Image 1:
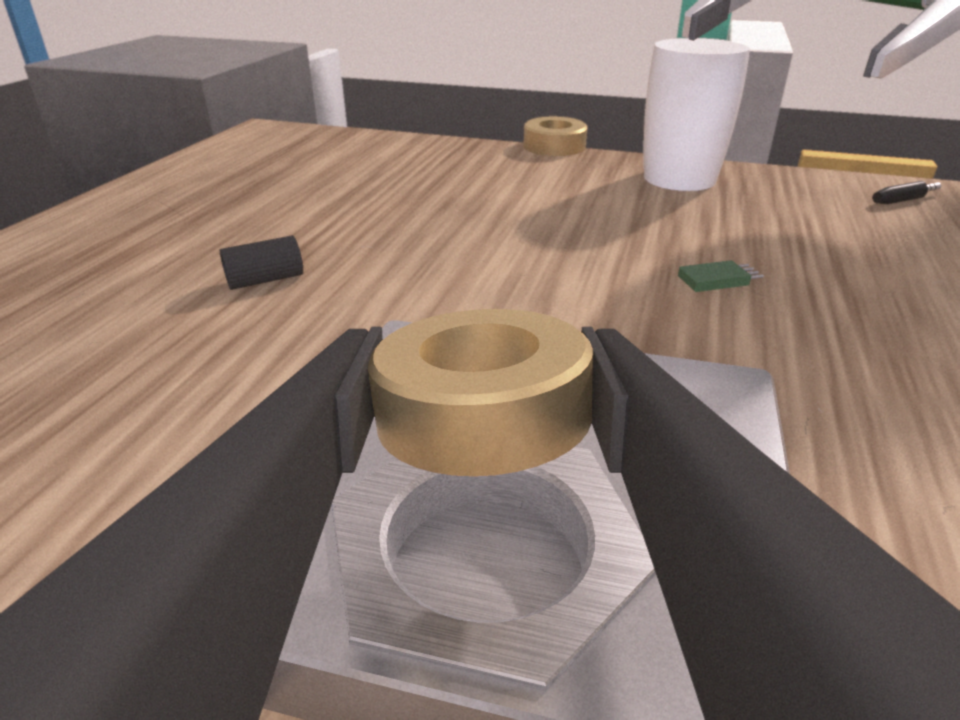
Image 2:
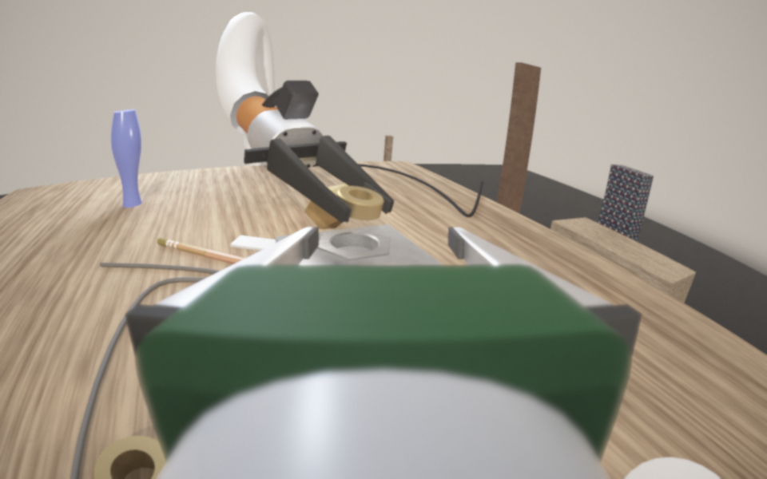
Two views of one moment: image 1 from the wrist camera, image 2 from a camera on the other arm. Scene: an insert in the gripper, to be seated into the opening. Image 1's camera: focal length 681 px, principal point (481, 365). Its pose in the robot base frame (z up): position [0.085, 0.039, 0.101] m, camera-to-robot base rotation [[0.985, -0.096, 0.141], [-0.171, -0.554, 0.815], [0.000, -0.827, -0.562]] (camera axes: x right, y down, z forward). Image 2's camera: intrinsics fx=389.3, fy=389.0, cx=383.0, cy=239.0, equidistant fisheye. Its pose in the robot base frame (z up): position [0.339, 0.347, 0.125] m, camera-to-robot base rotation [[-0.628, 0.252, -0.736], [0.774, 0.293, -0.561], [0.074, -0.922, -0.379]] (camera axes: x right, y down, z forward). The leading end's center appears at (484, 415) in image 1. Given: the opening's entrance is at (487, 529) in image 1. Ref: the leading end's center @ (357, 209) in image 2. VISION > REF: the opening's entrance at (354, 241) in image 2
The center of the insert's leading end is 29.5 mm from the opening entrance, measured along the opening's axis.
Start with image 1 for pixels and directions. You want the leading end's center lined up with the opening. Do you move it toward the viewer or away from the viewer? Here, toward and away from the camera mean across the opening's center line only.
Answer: toward
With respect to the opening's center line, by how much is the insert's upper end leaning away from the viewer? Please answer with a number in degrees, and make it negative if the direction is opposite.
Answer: 9.3
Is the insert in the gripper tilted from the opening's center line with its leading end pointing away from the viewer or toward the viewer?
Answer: toward
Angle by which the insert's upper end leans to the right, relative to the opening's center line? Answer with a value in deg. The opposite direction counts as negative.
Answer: -3.8
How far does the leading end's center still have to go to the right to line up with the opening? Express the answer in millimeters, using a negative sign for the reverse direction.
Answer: 0.7
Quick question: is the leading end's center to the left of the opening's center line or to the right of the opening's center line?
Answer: left
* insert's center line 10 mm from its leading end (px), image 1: (480, 366)
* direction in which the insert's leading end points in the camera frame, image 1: [0.06, 0.91, 0.42]
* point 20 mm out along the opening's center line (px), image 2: (355, 220)
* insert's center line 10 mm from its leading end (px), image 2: (360, 199)
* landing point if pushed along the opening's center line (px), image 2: (356, 241)
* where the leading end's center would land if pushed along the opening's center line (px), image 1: (483, 525)
